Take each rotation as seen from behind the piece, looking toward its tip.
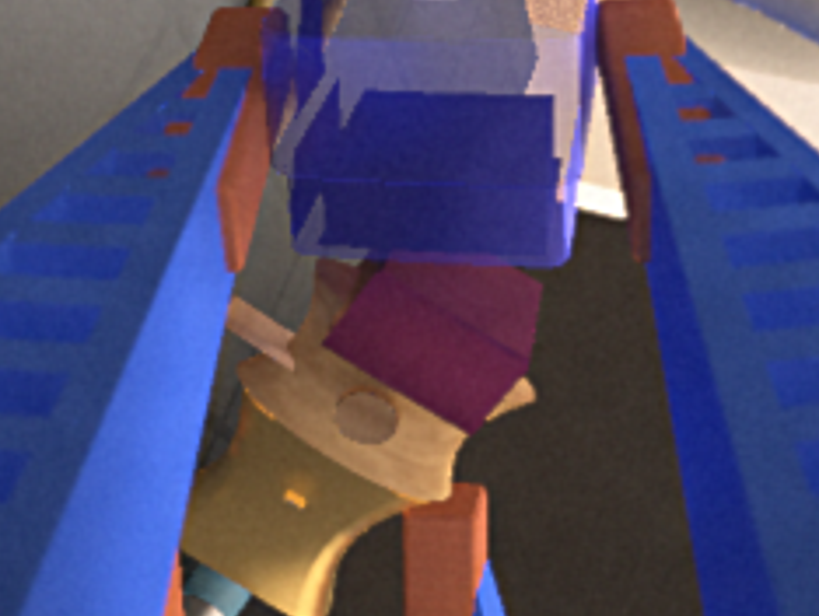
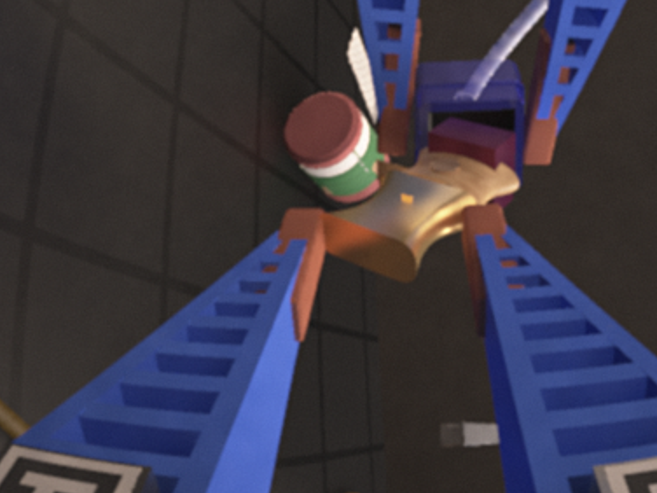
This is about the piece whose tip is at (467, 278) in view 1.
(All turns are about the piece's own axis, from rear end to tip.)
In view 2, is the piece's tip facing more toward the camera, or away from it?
away
